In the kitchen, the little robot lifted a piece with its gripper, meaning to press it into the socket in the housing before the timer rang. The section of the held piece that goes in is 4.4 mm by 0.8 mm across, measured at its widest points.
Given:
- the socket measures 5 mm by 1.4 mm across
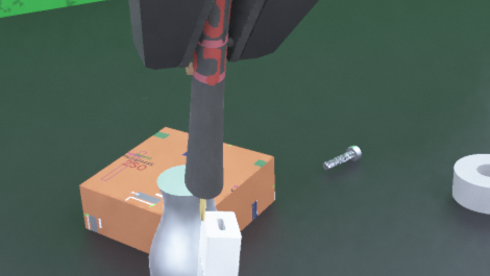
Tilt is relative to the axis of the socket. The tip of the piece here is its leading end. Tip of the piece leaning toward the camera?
No
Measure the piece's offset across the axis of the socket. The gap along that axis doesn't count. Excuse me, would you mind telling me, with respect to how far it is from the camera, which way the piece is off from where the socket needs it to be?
Too far from the camera
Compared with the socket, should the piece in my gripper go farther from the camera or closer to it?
It should go closer to the camera.
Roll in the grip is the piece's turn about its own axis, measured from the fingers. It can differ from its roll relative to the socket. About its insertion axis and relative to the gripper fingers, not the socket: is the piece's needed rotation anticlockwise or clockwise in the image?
anticlockwise
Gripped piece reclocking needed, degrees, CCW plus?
+22°
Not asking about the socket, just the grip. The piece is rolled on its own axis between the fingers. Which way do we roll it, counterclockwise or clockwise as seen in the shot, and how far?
Counterclockwise, 22°
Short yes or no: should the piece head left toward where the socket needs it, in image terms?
No
